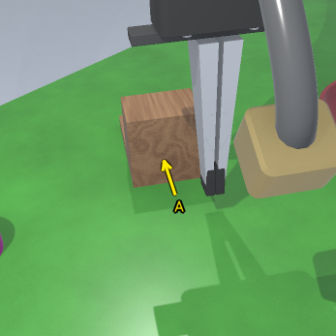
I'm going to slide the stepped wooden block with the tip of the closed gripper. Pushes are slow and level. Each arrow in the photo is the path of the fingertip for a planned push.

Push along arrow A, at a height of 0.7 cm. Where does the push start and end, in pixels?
From [174, 194] to [164, 161]

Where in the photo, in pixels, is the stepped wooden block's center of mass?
[160, 136]

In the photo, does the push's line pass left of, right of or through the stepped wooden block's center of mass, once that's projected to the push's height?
Through it

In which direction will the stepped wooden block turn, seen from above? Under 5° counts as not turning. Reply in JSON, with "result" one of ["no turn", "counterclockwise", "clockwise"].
{"result": "no turn"}
